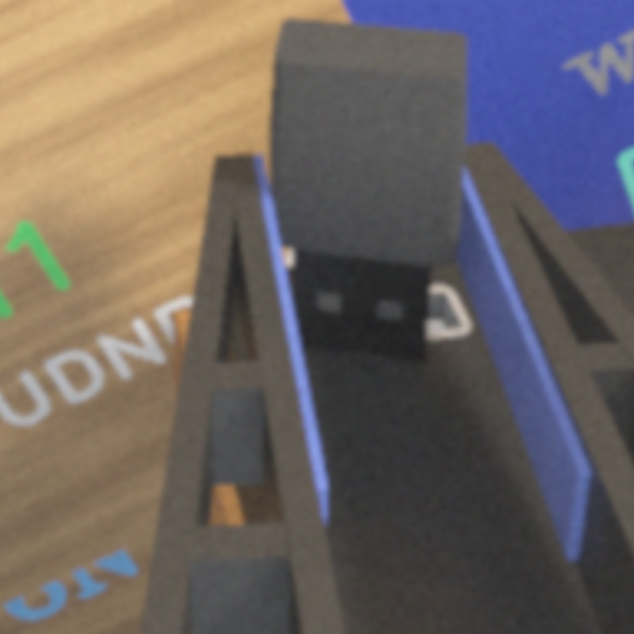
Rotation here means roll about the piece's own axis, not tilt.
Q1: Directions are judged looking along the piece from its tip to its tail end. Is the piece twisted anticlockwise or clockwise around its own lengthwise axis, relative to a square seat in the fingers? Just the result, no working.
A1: anticlockwise
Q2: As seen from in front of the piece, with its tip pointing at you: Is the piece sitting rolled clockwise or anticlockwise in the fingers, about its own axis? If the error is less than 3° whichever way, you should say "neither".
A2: anticlockwise
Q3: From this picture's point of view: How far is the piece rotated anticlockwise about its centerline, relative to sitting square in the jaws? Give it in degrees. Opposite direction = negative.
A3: -15
